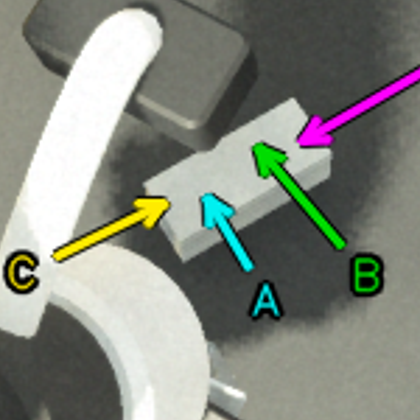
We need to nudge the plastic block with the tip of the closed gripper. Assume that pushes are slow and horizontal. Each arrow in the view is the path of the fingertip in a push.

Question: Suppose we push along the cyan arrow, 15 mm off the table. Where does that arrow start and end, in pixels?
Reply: From (248, 266) to (208, 199)

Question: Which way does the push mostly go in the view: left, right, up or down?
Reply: up

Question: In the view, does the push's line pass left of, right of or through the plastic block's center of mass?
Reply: Left of it

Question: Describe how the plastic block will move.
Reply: It slides, and turns clockwise by about 35° (seen from above).
